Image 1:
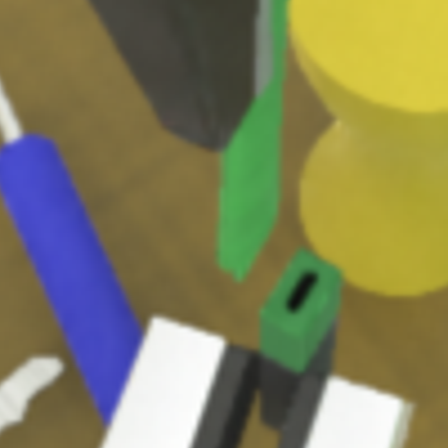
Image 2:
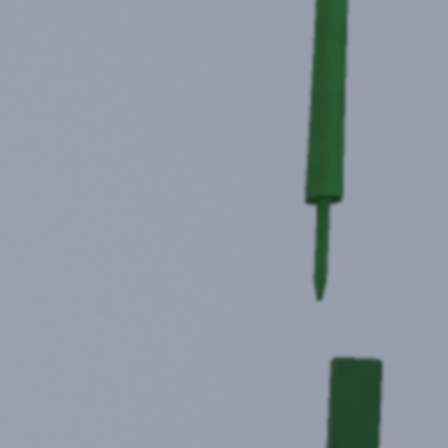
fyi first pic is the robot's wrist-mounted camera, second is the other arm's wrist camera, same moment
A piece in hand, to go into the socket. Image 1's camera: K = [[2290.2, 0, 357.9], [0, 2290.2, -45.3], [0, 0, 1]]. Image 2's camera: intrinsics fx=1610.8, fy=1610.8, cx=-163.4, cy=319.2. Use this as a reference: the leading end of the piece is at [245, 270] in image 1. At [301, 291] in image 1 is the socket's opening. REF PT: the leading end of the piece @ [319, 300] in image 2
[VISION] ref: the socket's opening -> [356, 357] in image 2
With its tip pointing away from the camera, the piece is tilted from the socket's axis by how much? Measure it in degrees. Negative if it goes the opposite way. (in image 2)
-2
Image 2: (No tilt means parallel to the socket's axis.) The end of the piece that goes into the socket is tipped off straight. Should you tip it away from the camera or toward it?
away
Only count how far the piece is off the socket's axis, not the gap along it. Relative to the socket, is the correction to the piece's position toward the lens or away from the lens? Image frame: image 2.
Away from the lens
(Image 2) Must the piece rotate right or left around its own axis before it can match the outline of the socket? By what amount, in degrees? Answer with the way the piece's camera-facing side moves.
3° left
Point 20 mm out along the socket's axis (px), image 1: [305, 215]
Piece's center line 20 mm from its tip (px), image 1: [249, 181]
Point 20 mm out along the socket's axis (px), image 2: [364, 165]
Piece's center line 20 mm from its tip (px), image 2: [327, 108]
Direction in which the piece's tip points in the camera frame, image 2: [-0.06, 1.00, -0.06]
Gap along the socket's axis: 5.7 mm
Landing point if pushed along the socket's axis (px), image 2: [317, 355]
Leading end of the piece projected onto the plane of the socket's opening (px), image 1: [245, 290]
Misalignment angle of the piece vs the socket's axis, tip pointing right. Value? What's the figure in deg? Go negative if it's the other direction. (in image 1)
-1
